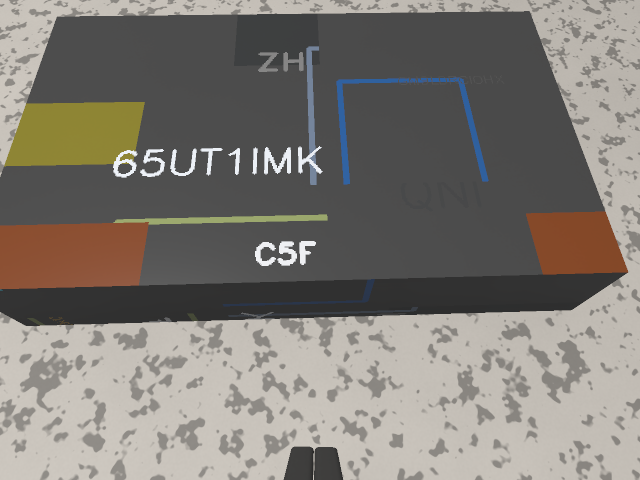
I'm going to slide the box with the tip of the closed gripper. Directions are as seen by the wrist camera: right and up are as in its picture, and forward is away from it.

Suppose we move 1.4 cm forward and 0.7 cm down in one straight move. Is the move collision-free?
Yes
